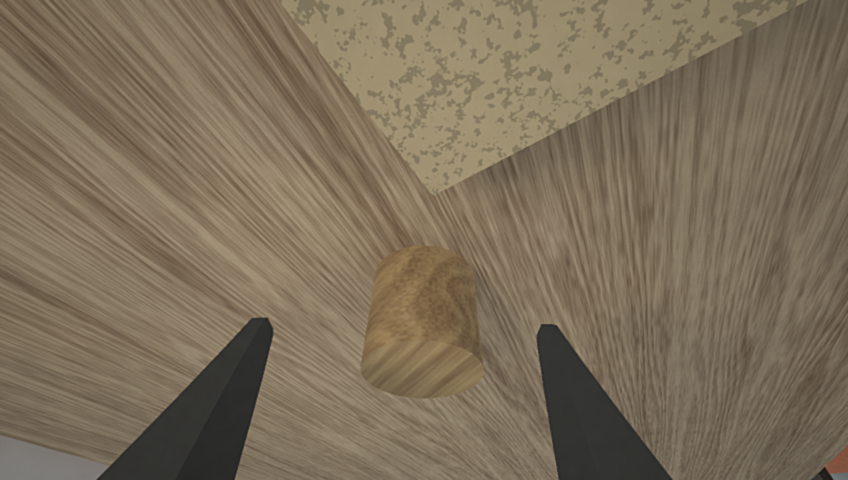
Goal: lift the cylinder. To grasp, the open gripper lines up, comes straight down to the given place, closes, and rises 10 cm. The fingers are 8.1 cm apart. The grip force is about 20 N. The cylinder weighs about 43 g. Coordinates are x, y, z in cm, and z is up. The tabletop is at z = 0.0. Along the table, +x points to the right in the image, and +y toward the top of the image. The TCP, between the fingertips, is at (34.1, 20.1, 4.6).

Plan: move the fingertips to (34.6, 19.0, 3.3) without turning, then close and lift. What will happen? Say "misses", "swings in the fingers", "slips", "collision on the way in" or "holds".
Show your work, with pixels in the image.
Open fingertips: (307, 308) and (539, 313)
Their height above the table: 3.3 cm
Way in: clear.
The fingers overlap it by 1.1 cm from their tips.
They meet a corner or a slope.
That's too steep for friction to hold.
Answer: slips

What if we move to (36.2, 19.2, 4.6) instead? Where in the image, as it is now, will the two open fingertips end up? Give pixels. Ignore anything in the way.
(344, 339) and (600, 345)

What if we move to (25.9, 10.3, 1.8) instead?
(192, 377) and (339, 380)

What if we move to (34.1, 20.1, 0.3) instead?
(306, 229) and (515, 234)

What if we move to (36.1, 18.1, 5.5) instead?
(342, 382) and (594, 388)

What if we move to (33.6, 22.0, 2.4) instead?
(259, 226) and (522, 232)

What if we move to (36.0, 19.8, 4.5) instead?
(336, 326) and (599, 332)

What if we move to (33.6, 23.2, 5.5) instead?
(194, 279) and (555, 287)
